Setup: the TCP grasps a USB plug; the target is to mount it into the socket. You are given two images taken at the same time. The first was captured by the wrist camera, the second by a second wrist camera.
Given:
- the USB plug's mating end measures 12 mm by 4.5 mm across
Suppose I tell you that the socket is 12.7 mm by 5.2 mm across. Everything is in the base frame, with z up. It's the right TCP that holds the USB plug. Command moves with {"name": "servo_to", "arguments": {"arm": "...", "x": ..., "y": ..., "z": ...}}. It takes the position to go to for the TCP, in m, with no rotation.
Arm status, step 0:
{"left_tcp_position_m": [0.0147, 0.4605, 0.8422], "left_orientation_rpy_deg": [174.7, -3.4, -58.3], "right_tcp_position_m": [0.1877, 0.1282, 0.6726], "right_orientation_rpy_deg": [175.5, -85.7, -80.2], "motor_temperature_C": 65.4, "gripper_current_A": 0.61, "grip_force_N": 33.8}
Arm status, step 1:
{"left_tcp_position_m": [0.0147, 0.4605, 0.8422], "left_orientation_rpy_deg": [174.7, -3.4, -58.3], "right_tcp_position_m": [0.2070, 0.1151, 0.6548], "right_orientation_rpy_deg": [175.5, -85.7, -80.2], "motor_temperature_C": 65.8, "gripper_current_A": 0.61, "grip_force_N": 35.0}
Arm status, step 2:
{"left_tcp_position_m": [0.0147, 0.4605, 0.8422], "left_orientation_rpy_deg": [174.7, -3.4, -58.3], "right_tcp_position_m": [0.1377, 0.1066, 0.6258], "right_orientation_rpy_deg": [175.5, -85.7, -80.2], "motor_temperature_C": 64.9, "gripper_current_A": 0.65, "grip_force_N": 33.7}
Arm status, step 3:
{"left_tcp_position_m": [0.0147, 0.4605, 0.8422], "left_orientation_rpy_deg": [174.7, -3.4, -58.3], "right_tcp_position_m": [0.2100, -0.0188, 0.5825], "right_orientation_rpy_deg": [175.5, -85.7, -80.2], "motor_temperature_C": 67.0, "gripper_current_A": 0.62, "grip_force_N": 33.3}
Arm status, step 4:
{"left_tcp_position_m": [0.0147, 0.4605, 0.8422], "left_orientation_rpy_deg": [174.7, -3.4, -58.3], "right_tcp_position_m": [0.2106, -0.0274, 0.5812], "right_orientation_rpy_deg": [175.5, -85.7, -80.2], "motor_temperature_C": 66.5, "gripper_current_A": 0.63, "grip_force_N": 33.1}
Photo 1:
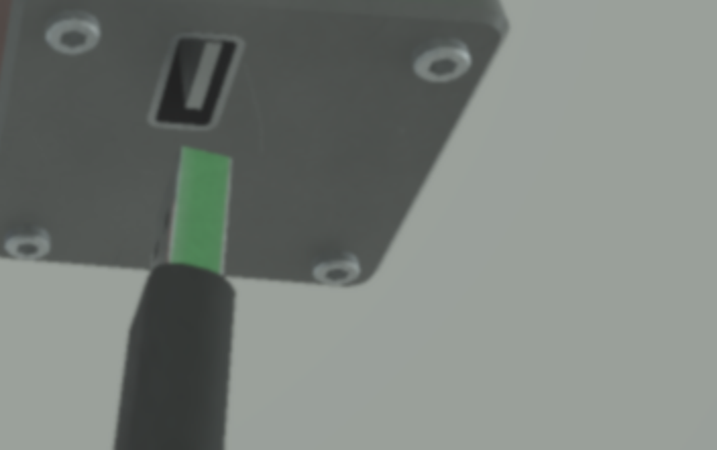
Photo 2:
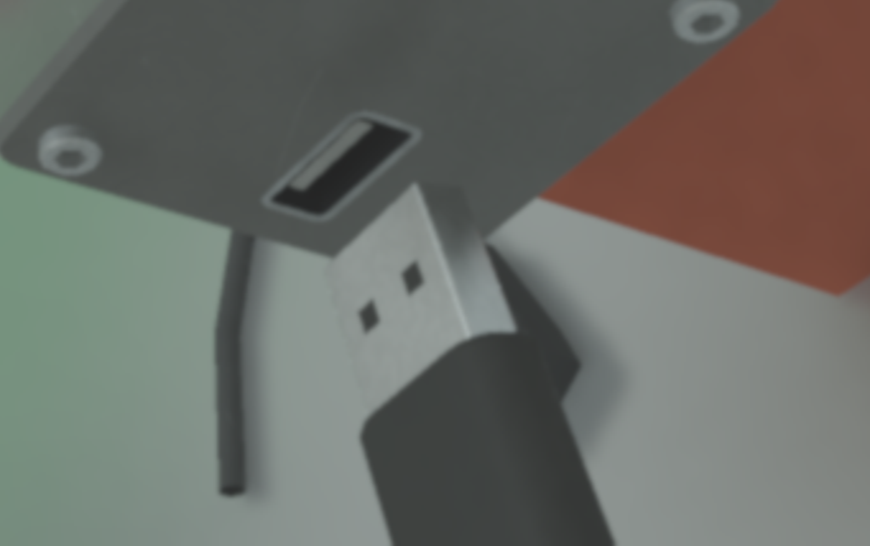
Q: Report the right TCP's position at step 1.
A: [0.2070, 0.1151, 0.6548]
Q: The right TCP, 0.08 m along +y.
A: {"name": "servo_to", "arguments": {"arm": "right", "x": 0.2106, "y": 0.0526, "z": 0.5812}}
